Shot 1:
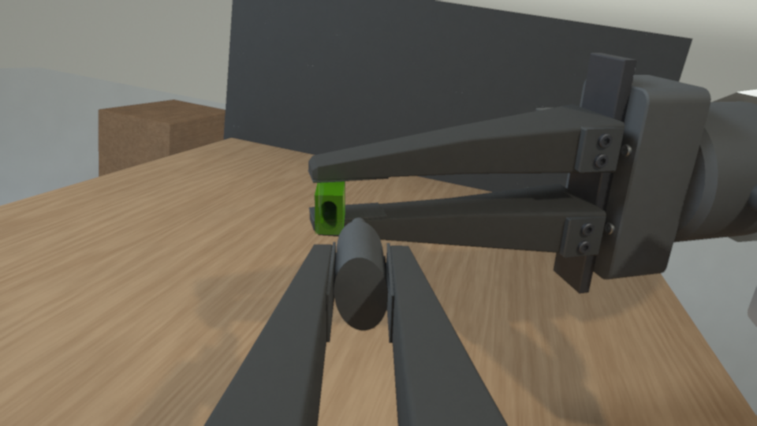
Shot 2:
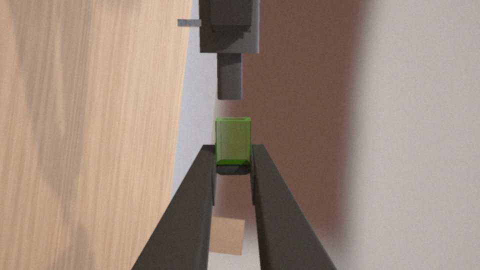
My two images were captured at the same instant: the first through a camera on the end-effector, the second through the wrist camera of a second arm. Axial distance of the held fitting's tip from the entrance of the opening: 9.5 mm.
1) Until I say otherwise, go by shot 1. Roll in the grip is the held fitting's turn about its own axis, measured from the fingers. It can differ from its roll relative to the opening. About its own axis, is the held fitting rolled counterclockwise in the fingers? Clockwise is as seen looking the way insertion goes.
Yes
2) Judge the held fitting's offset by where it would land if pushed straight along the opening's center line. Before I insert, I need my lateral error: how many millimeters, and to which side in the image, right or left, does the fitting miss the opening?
11 mm, right
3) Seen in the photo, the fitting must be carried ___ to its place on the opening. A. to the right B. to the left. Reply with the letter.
B
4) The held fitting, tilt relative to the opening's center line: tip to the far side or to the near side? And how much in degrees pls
0°
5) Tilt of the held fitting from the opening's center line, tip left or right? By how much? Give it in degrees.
1° left
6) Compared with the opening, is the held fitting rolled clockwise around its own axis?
No
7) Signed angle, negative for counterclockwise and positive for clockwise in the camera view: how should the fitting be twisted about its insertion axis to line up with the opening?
7°
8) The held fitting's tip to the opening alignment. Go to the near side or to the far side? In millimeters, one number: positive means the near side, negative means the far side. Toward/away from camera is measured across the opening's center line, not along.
0
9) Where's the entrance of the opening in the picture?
(328, 215)
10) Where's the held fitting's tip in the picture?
(359, 230)
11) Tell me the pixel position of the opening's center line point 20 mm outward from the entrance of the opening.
(324, 240)
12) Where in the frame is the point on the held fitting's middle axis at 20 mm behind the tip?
(360, 258)
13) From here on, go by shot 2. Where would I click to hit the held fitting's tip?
(229, 99)
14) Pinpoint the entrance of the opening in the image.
(233, 119)
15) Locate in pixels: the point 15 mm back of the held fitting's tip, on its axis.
(229, 60)
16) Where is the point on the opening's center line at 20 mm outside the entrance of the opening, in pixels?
(232, 71)
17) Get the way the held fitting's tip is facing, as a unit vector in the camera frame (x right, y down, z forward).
[0.00, 0.98, 0.22]
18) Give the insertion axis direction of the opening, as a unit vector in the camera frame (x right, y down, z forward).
[0.00, 0.98, 0.20]
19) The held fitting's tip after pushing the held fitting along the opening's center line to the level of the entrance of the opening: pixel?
(230, 123)
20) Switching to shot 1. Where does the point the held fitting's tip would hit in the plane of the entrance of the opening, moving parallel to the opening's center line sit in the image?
(359, 219)
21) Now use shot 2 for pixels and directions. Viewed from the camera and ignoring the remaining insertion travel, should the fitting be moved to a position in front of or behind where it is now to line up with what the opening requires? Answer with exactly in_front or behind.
behind
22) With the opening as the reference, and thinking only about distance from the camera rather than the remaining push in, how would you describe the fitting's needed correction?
Further from the camera
